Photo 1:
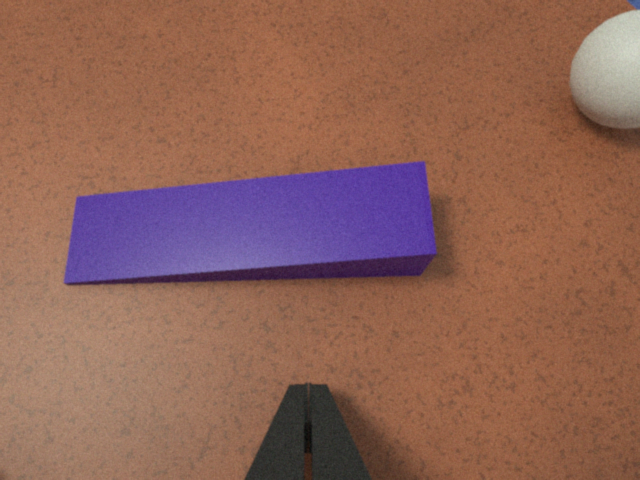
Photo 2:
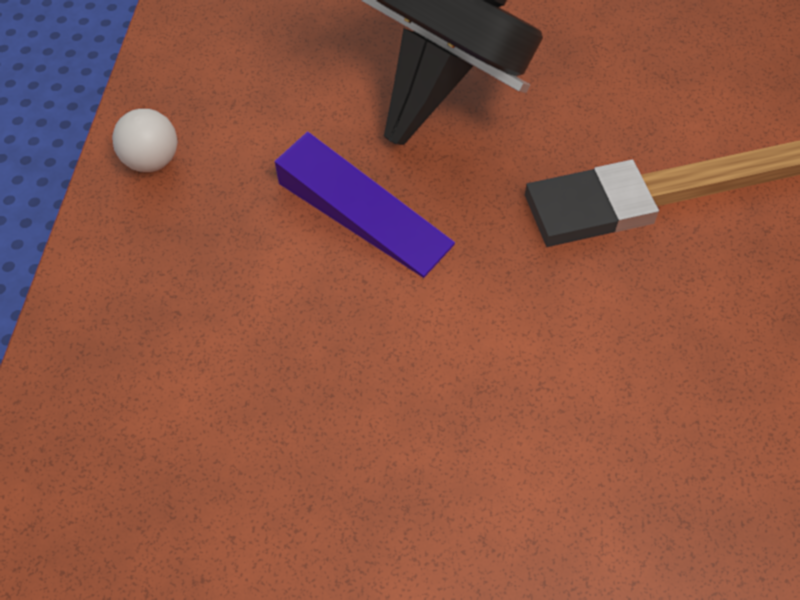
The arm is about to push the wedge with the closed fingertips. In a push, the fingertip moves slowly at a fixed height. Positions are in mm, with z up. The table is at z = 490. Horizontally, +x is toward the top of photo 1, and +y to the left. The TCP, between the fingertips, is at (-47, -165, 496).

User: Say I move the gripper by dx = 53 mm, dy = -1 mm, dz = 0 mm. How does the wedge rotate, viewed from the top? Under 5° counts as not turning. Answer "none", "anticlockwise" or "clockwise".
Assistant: anticlockwise

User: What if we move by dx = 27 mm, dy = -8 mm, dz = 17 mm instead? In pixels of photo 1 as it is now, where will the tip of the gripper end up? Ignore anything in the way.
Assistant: (337, 296)

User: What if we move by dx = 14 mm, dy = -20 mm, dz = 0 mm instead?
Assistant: (373, 348)

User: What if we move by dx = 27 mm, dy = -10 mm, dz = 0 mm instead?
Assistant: (340, 309)

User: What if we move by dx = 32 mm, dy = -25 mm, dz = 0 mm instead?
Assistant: (385, 293)

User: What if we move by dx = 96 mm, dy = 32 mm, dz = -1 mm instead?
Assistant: (223, 125)
